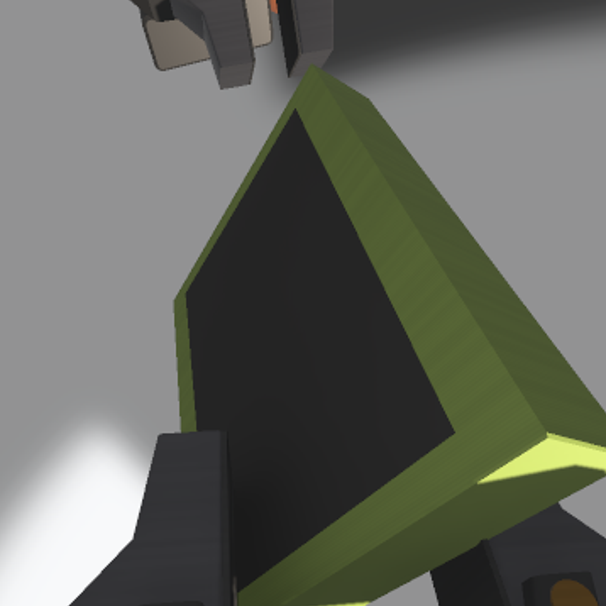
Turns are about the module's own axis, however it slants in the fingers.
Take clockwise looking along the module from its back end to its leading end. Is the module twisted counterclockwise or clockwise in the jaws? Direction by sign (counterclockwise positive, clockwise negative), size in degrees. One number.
-31
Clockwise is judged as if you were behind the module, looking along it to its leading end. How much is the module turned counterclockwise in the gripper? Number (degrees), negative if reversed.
-31
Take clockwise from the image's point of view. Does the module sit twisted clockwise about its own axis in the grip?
Yes
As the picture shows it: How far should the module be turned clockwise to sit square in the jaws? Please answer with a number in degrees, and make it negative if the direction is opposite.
-31
